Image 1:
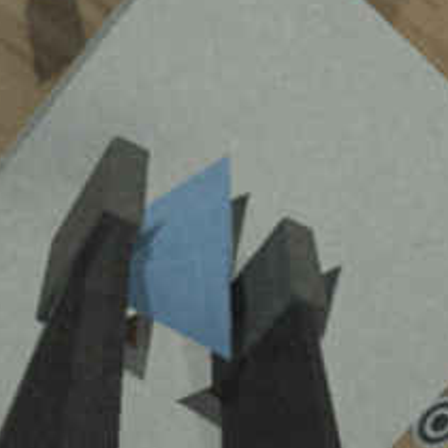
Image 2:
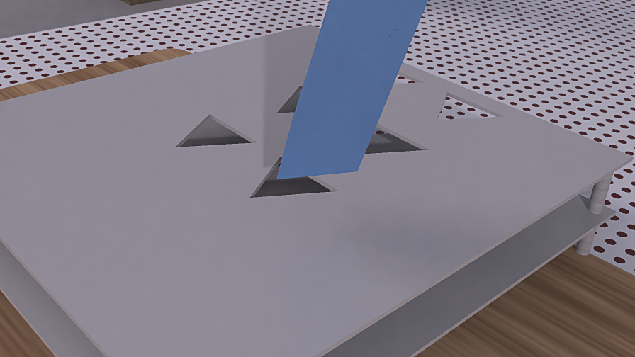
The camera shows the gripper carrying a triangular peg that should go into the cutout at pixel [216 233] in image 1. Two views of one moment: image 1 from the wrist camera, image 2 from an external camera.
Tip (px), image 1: x=204, y=201
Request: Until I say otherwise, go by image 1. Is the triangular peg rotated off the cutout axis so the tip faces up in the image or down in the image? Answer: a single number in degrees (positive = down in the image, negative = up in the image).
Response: 10.8
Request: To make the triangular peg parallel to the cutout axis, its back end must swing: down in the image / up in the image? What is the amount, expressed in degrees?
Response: Down, 10.8 degrees
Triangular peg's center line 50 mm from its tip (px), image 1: x=194, y=232
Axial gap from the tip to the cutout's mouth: 18 mm
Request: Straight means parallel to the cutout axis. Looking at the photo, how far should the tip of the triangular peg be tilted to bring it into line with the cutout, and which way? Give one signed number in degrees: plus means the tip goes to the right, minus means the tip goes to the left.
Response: -13.4°
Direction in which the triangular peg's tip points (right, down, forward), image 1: [0.06, -0.15, 0.99]
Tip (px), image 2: x=308, y=157
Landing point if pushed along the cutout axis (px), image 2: x=305, y=211
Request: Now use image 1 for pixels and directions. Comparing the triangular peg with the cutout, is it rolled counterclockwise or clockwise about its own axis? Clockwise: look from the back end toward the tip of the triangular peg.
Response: Counterclockwise
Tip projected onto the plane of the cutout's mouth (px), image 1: x=191, y=181
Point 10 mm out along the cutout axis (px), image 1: x=223, y=245
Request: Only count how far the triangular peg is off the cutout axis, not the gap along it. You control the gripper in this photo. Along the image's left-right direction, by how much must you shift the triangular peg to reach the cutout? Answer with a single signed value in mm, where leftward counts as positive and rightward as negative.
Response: -7 mm
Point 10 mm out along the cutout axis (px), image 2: x=291, y=151
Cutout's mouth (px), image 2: x=290, y=180
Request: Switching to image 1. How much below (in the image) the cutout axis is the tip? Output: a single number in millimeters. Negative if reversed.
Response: -16
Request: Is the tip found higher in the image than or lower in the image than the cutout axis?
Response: Higher
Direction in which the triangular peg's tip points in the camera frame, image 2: [-0.26, 0.70, 0.67]
